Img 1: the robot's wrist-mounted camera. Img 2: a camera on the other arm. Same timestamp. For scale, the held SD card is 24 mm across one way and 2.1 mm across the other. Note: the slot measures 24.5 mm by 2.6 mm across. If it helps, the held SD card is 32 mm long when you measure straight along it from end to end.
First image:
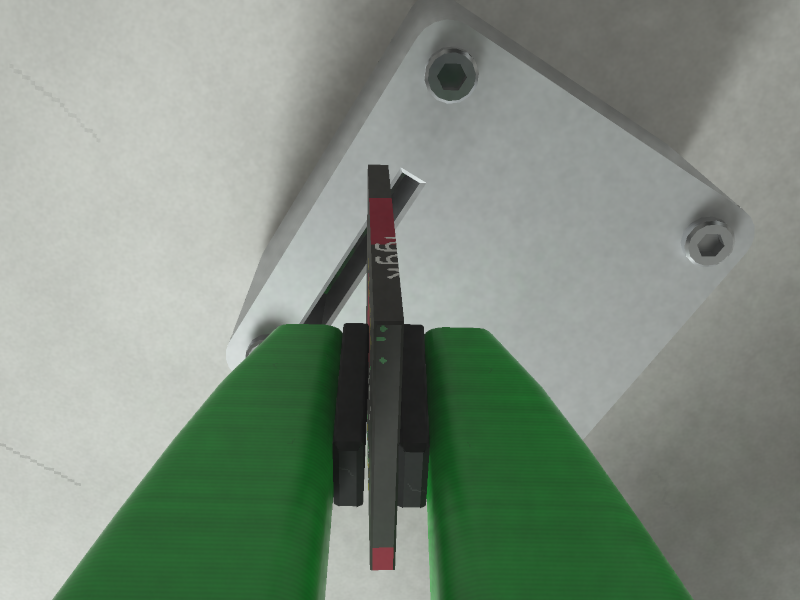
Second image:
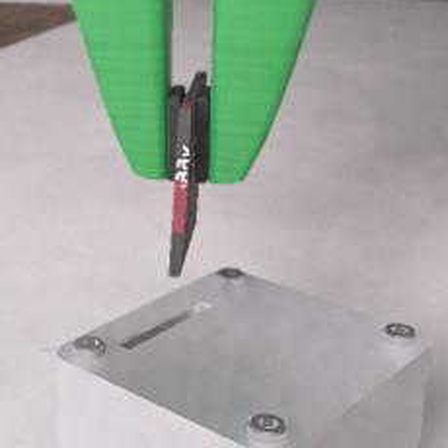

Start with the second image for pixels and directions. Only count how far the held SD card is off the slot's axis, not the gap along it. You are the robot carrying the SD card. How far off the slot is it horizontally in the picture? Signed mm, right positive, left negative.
+2.9 mm

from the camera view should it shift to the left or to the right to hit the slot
to the left

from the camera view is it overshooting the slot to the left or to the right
to the right

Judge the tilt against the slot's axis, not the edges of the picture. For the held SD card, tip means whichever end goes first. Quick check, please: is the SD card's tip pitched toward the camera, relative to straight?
No

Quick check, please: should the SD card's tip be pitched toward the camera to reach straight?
Yes

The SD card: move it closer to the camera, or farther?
Closer

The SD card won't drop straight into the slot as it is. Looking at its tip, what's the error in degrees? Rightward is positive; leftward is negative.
-1.8°

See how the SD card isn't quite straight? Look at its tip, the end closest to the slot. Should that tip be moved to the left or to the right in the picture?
Right

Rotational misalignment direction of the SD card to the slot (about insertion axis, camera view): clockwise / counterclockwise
counterclockwise
